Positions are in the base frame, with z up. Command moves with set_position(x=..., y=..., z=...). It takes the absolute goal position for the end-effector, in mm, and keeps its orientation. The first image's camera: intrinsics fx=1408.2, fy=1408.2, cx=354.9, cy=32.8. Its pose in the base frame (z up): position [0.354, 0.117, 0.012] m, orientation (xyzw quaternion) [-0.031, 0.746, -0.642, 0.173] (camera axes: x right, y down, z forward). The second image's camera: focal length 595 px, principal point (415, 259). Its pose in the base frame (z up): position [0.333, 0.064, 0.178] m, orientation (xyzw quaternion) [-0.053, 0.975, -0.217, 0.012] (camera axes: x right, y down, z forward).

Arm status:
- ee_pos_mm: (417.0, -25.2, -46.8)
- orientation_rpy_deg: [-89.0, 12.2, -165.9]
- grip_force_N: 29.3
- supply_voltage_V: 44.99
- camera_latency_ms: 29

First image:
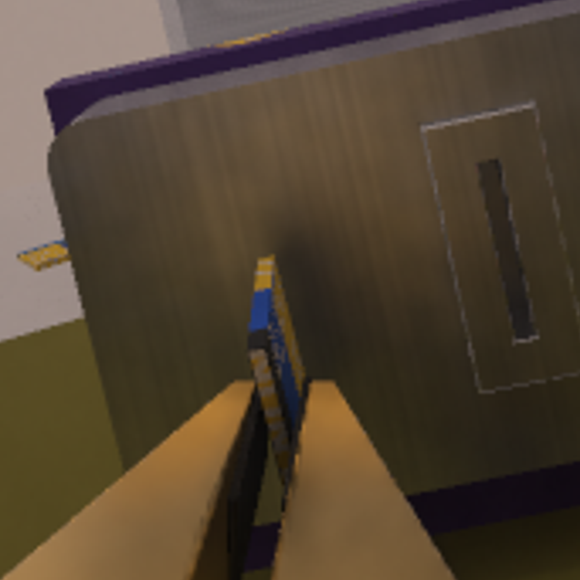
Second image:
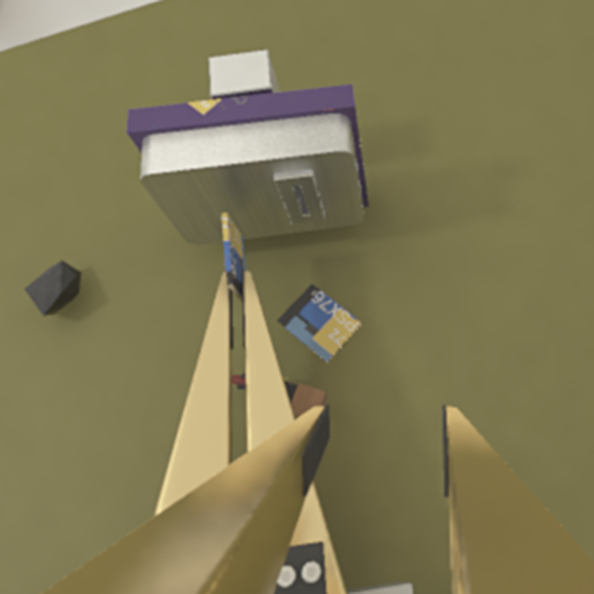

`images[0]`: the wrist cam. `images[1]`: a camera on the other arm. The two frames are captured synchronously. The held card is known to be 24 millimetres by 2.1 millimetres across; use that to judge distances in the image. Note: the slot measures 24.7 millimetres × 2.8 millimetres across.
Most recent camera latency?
29 ms

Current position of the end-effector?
(417.0, -25.2, -46.8)
